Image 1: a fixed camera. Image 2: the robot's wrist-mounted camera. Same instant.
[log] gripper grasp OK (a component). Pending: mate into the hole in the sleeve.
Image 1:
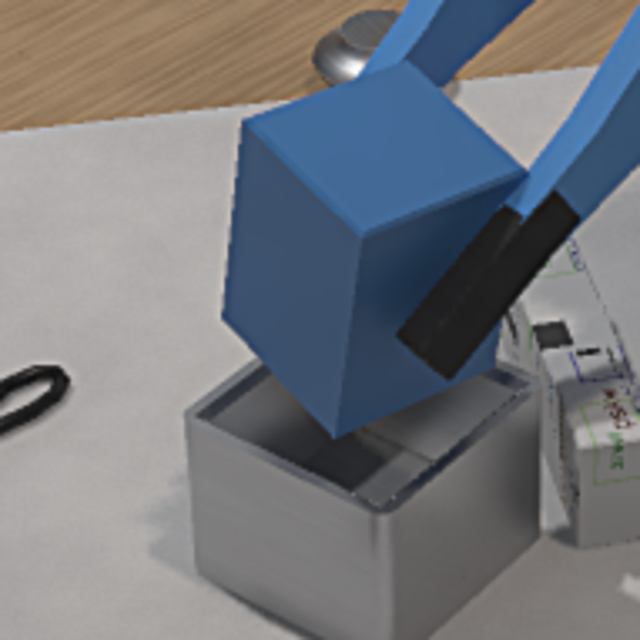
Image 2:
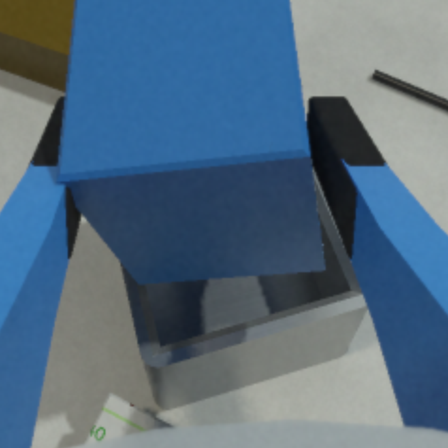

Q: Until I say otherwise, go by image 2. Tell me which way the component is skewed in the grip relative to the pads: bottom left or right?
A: Right

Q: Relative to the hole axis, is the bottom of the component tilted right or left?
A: Right

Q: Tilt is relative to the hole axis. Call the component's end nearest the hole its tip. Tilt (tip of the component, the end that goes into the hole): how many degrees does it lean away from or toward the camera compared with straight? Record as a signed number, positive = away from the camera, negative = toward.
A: 3°

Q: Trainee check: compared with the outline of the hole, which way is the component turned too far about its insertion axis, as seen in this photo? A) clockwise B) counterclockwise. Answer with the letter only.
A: A

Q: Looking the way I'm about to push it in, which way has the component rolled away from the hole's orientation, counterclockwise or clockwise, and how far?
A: Clockwise, 15°.
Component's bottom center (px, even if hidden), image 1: [357, 346]
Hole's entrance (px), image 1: [363, 399]
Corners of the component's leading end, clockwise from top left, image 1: [226, 322], [378, 260], [488, 369], [335, 437]
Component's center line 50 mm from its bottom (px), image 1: [384, 155]
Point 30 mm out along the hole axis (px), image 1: [359, 279]
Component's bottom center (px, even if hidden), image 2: [226, 191]
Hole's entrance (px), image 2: [227, 223]
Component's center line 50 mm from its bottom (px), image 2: [181, 70]
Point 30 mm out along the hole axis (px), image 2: [229, 161]
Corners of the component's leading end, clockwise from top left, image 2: [147, 126], [301, 109], [321, 268], [143, 281]
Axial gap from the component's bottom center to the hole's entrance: 14 mm
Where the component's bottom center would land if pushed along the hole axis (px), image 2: [225, 218]
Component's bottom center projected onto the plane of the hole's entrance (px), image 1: [359, 402]
